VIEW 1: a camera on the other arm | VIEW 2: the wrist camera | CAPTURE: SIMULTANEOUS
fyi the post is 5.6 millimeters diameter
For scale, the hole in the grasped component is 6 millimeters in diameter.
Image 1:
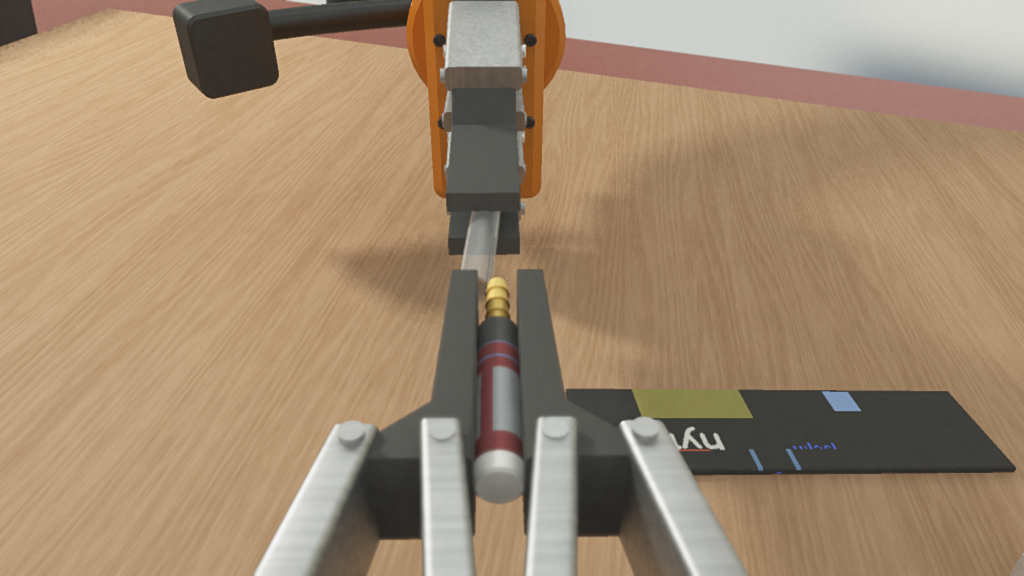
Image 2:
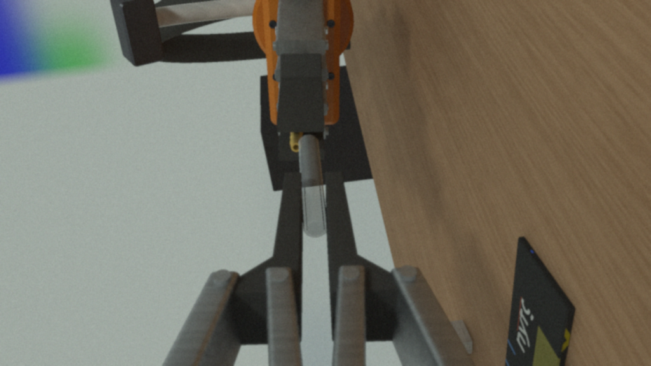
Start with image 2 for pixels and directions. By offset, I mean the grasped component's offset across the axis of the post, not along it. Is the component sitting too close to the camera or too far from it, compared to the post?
Too close
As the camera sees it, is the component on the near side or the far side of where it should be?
the near side
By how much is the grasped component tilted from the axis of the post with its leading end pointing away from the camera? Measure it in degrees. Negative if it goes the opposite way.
-3
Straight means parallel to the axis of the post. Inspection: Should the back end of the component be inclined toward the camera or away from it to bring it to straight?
The back end should be inclined 3° toward the camera.
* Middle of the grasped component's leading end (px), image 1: (474, 290)
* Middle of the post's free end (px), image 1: (497, 285)
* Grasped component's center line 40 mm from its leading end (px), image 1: (485, 216)
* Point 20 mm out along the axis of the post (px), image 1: (496, 241)
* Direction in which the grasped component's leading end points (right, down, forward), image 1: [-0.04, 0.53, -0.85]
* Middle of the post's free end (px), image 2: (296, 147)
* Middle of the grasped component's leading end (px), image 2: (308, 142)
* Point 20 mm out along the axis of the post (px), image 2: (295, 172)
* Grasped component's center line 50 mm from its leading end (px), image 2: (315, 223)
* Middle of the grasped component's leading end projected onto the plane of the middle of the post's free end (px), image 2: (308, 135)
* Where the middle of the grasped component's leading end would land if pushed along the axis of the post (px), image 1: (473, 304)
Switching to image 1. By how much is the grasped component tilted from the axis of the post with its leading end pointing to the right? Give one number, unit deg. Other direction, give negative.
-4
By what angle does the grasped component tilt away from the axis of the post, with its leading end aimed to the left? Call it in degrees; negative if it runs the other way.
4
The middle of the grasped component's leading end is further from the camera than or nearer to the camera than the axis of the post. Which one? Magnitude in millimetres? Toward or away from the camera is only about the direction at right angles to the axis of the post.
Further, 5.6 mm
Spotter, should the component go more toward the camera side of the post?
Yes
